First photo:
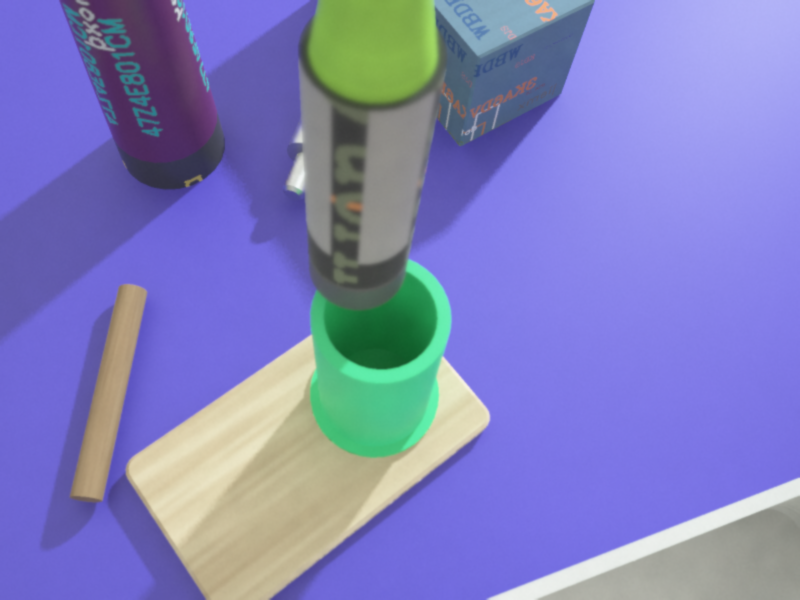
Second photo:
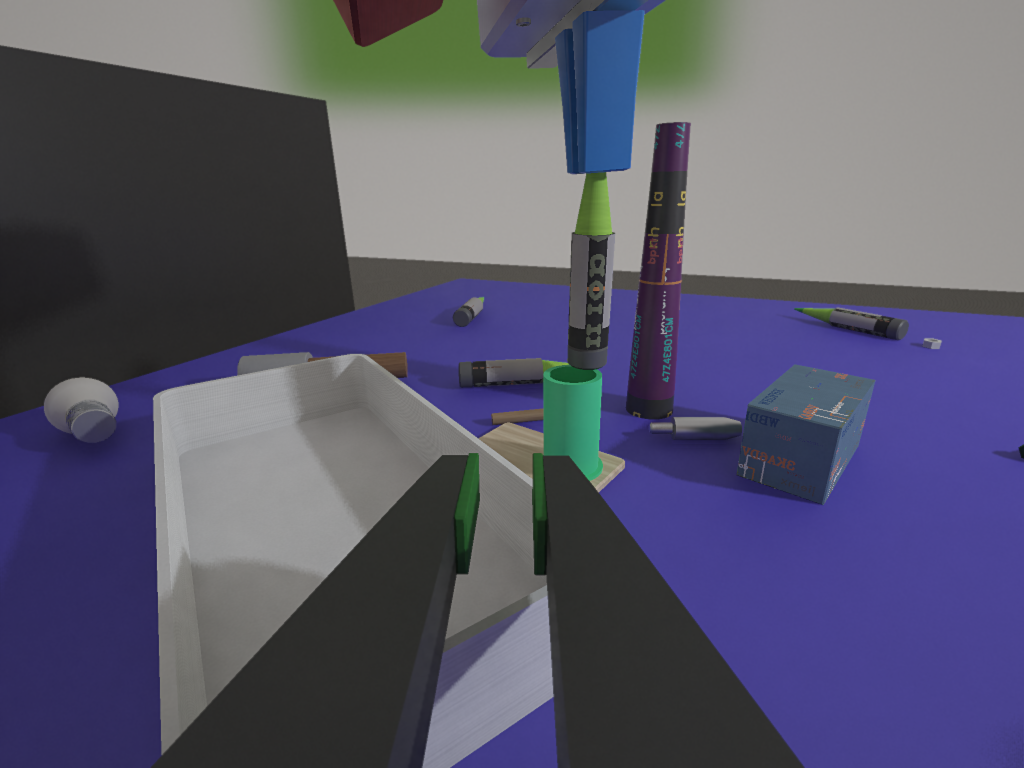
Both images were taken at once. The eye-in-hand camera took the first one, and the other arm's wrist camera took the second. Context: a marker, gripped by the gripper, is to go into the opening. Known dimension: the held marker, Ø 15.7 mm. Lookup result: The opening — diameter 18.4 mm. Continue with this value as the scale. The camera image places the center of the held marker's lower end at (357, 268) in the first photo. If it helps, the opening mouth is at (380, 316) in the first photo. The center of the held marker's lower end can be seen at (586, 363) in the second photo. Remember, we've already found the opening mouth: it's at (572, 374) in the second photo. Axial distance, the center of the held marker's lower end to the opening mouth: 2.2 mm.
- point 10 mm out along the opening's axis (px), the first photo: (382, 289)
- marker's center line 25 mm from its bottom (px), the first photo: (363, 183)
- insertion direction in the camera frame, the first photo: [-0.05, 0.41, 0.91]
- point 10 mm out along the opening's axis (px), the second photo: (573, 349)
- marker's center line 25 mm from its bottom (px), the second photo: (589, 302)
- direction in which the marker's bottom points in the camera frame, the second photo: [0.01, 0.92, 0.39]
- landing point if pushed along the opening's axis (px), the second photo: (586, 369)
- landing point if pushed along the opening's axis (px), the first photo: (357, 274)

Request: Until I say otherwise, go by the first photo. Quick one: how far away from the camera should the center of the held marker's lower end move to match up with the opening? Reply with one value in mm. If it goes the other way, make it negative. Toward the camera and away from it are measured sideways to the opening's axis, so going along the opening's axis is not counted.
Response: -7.3

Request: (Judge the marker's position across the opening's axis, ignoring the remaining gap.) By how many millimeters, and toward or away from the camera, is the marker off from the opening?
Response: 7.3 mm away from the camera.

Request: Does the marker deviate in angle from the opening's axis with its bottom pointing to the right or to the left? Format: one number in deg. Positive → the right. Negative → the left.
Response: -2

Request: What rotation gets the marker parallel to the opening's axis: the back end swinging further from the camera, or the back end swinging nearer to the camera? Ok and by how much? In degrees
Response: 0°
